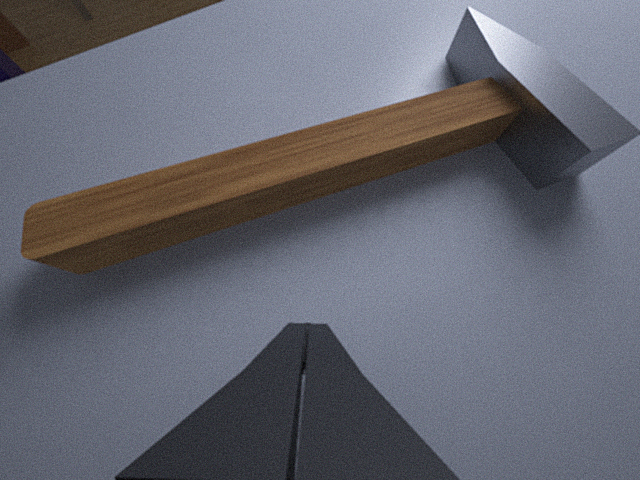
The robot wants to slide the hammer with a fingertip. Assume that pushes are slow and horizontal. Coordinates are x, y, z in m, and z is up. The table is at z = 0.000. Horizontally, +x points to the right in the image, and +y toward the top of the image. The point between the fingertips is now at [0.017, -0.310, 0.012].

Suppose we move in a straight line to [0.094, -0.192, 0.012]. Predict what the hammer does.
It slides, and turns clockwise by about 20° (seen from above).

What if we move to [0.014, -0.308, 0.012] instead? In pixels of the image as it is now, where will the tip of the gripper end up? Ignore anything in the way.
[301, 321]

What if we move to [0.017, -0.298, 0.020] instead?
[307, 293]

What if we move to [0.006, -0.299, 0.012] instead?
[282, 300]
